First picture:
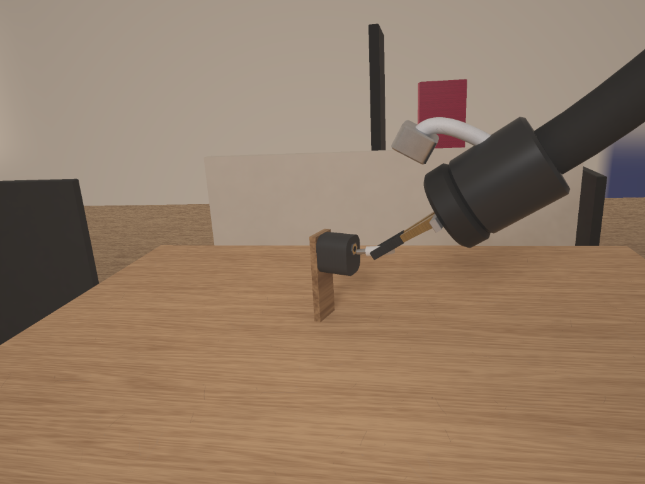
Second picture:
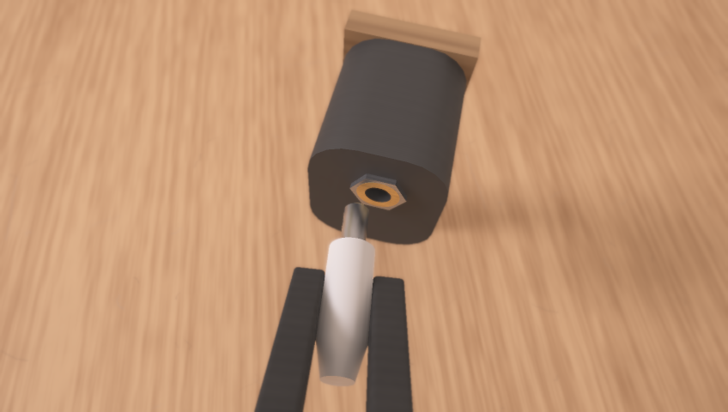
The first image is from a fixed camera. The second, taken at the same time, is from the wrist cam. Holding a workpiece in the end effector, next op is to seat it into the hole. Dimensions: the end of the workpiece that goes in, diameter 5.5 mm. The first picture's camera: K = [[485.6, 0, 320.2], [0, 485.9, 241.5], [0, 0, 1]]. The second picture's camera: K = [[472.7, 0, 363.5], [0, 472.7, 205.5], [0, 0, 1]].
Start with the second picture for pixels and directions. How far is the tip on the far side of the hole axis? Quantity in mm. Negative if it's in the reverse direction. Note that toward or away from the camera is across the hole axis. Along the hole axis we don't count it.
2

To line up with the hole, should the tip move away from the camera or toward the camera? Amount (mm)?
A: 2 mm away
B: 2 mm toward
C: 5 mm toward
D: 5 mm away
B

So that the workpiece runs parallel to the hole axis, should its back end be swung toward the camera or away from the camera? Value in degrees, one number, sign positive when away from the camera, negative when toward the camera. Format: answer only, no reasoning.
7

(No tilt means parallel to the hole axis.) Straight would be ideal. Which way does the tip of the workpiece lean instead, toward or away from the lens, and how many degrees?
Away from the lens, 7°

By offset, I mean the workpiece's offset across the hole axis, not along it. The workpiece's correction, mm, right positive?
4 mm
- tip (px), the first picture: (356, 251)
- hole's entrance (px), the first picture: (354, 248)
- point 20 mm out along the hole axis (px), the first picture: (373, 251)
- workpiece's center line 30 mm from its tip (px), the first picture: (385, 250)
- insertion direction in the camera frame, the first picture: [-0.87, -0.10, 0.48]
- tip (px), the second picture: (357, 207)
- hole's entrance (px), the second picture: (377, 195)
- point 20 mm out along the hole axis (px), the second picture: (357, 276)
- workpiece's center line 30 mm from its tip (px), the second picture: (342, 336)
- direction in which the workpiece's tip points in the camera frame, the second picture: [0.08, -0.81, 0.58]
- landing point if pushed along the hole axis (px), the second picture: (360, 194)
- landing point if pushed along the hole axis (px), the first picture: (353, 251)

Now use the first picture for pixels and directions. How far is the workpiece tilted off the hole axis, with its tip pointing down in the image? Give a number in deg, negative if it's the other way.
9

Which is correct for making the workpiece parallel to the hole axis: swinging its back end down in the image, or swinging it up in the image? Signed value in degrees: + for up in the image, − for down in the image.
-9
